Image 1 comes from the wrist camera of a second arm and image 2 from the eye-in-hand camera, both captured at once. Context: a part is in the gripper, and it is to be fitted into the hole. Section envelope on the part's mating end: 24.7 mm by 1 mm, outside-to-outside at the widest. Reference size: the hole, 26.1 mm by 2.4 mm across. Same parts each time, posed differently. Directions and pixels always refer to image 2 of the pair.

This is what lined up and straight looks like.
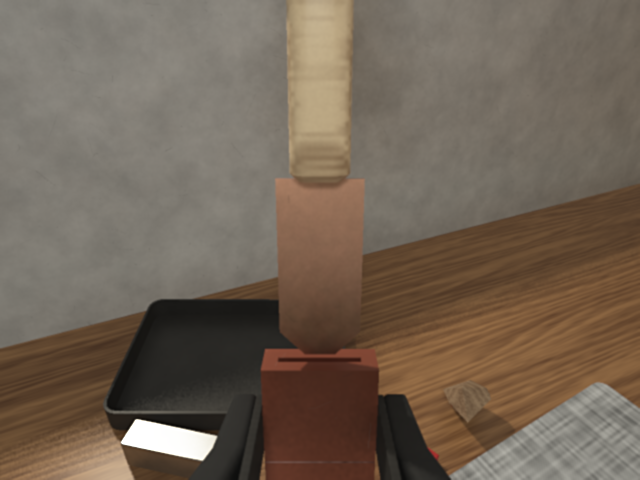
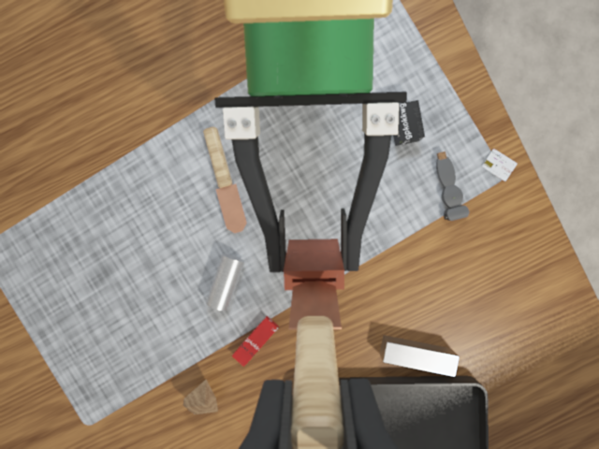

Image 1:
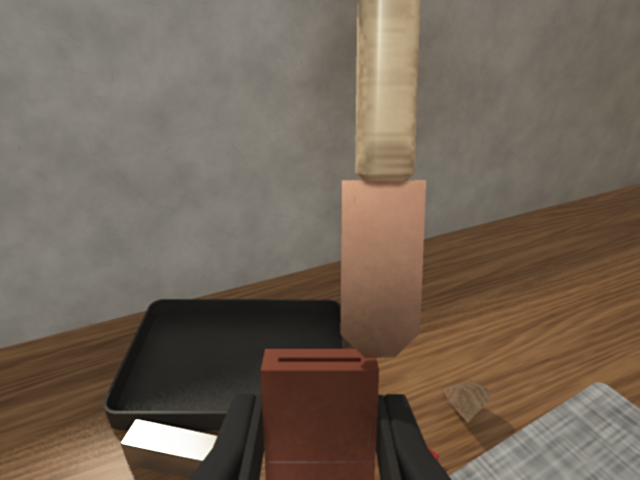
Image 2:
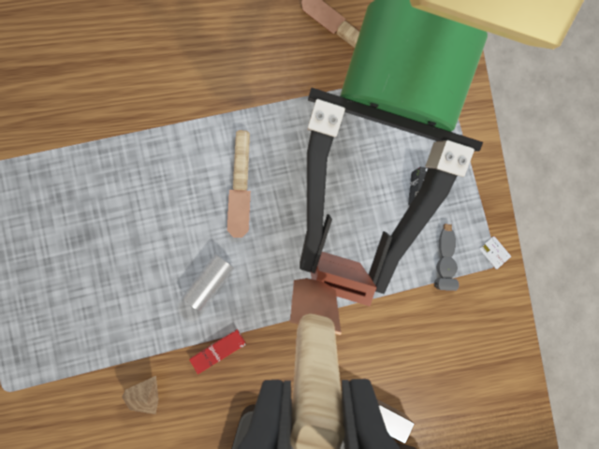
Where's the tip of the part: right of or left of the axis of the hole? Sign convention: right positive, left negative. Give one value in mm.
-15.8

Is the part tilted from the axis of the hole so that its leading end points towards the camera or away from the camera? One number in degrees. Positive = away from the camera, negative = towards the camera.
-7

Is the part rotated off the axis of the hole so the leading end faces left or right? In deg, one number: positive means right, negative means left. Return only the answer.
4

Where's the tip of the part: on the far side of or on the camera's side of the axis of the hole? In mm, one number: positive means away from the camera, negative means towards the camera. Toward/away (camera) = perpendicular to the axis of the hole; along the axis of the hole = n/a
-10.3
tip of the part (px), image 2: (314, 280)
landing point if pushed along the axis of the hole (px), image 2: (314, 279)

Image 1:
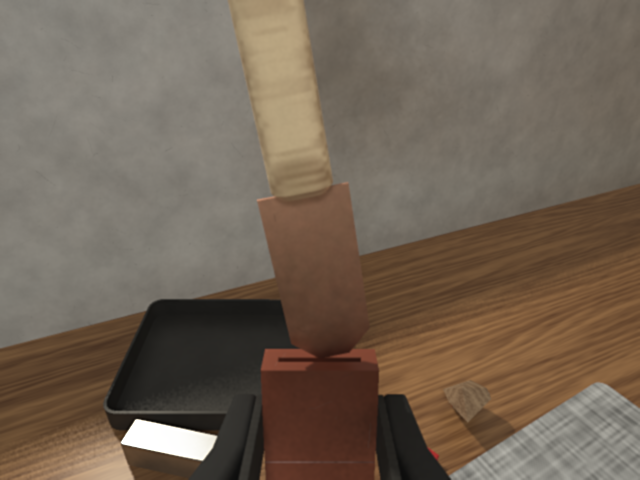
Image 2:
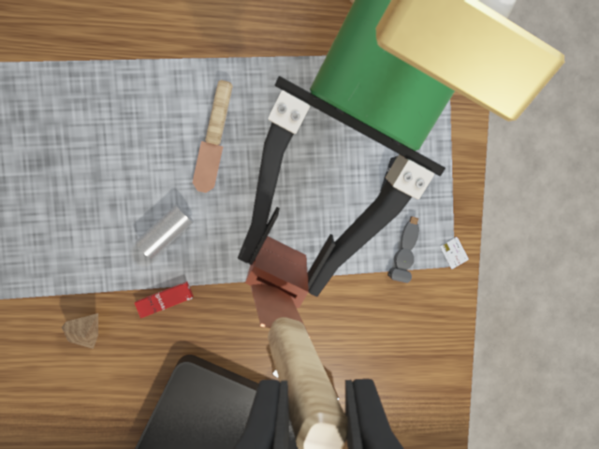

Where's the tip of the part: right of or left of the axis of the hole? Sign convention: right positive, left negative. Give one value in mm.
-4.6

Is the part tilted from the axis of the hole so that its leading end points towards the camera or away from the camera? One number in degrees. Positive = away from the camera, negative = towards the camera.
4

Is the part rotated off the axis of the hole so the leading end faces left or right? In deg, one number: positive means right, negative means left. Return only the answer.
-11

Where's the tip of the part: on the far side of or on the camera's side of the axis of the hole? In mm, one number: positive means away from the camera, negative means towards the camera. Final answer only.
-0.8
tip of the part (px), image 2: (269, 286)
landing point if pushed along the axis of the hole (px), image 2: (269, 285)
